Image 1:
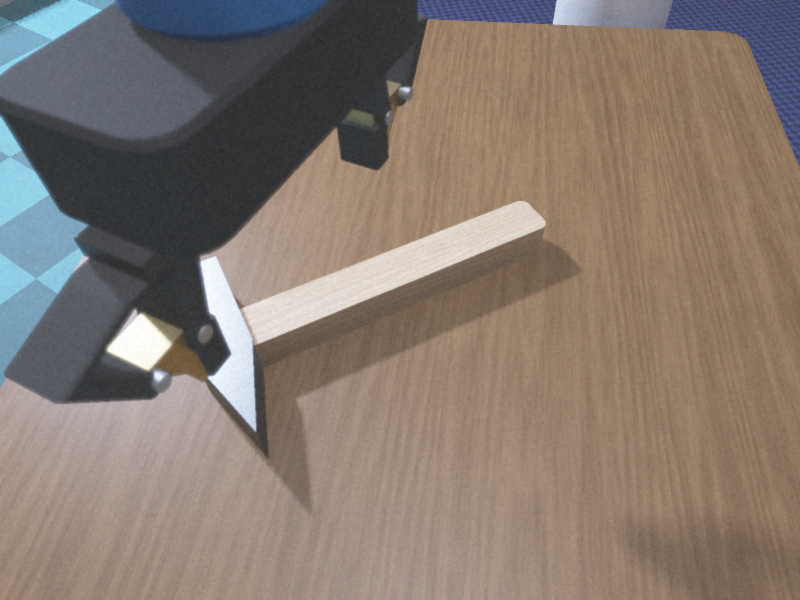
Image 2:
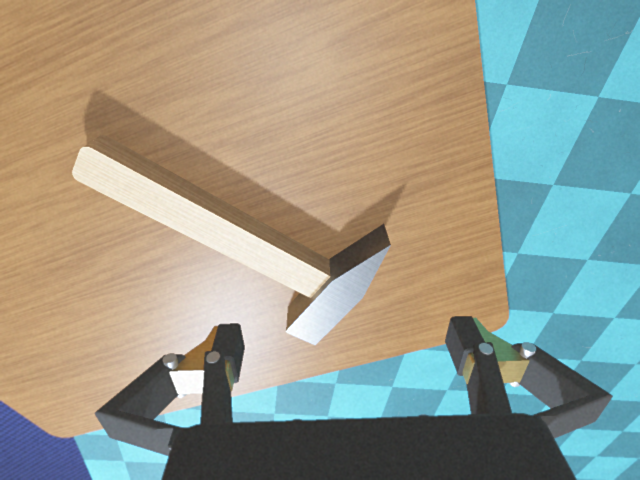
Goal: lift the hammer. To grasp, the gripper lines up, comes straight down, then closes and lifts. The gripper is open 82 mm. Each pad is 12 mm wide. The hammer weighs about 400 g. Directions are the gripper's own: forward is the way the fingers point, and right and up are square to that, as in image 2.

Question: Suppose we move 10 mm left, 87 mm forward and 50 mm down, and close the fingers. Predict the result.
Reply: It's held firmly, and lifts cleanly.
